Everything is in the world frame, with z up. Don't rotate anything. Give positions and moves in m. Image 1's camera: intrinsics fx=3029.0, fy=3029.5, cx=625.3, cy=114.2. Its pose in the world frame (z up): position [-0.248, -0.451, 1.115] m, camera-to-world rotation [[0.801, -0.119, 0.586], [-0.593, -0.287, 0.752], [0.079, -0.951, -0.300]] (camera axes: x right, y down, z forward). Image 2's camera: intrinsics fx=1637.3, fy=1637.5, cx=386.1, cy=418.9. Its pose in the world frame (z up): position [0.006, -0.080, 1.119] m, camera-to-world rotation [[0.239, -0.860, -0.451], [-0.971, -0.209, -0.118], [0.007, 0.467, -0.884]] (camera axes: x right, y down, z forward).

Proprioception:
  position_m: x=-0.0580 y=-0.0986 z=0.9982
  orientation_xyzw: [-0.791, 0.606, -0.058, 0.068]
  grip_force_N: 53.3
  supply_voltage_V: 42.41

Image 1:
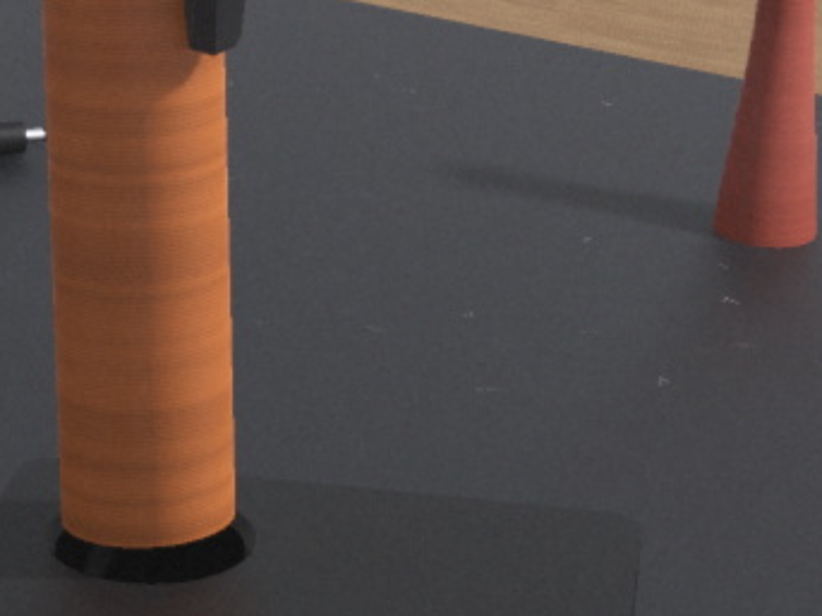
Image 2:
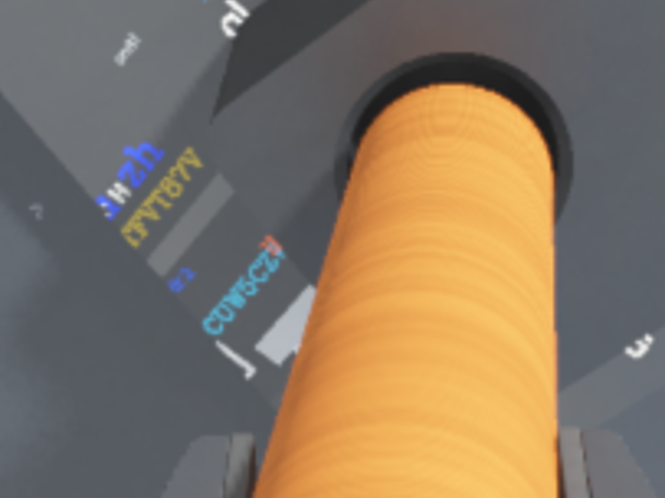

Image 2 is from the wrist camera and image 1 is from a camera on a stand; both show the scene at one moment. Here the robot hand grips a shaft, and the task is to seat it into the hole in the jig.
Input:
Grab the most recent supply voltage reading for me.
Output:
42.41 V

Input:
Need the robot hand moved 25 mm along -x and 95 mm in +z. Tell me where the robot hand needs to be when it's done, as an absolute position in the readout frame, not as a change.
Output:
x=-0.0830 y=-0.0986 z=1.0932

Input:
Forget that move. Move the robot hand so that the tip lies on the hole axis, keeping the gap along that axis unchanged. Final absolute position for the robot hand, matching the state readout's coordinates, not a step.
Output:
x=-0.0576 y=-0.0988 z=0.9982
